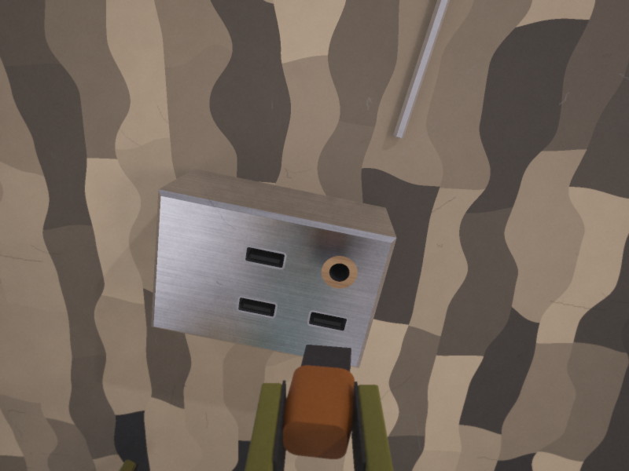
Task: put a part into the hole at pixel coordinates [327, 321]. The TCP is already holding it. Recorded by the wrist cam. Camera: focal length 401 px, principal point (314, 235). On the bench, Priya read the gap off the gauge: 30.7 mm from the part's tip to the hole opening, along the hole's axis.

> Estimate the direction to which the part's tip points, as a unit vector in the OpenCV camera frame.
[0.13, -0.32, 0.94]
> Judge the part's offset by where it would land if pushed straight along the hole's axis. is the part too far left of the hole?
no
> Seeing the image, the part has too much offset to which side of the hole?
The right
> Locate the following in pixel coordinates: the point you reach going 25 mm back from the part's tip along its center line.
(317, 424)
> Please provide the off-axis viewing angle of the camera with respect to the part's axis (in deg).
35°
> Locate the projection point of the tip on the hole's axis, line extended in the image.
(324, 382)
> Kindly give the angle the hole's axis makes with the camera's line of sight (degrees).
33°
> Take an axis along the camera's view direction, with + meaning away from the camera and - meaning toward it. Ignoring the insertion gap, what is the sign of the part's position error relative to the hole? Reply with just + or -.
-
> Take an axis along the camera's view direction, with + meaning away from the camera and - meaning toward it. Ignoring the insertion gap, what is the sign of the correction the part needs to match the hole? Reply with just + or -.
+
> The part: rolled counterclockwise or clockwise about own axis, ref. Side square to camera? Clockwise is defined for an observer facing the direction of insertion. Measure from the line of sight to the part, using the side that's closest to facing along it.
counterclockwise
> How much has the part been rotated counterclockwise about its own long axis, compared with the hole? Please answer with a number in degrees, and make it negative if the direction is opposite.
+11
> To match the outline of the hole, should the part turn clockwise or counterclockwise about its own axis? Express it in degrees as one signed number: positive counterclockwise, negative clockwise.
-11
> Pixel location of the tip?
(328, 352)
